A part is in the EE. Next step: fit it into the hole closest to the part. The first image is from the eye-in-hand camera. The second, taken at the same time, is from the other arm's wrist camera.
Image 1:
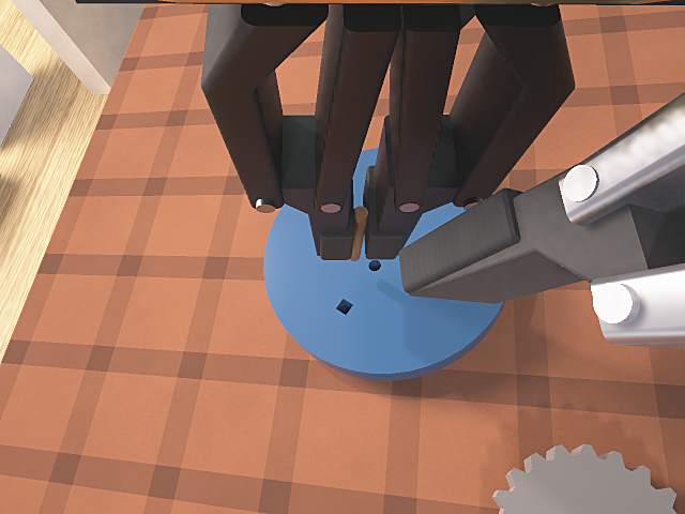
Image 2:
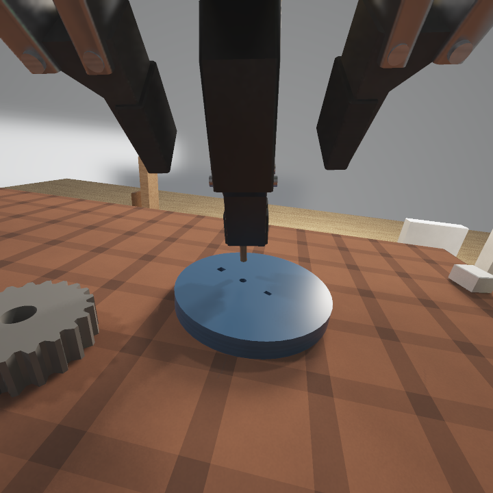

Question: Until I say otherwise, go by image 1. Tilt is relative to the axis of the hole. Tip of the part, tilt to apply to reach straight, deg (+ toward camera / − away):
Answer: 9°
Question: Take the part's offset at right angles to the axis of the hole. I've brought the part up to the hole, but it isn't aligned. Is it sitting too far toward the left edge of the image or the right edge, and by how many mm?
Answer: The left edge, 6 mm
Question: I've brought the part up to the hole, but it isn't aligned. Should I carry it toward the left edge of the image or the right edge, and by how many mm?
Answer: The right edge, 6 mm
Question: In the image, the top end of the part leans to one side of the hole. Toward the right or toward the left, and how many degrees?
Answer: Toward the right, 11°
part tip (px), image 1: [353, 255]
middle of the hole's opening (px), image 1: [374, 265]
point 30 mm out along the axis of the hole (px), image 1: [361, 226]
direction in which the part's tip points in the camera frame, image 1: [-0.02, 0.37, 0.93]
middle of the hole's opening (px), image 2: [242, 280]
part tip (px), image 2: [243, 259]
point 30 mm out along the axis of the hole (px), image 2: [247, 235]
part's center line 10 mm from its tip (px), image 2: [243, 247]
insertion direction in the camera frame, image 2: [-0.09, 0.92, 0.39]
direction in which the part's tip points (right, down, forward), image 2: [0.02, 0.81, 0.58]
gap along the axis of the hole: 11 mm
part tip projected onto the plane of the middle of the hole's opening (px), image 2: [242, 275]
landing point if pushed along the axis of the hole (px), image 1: [359, 268]
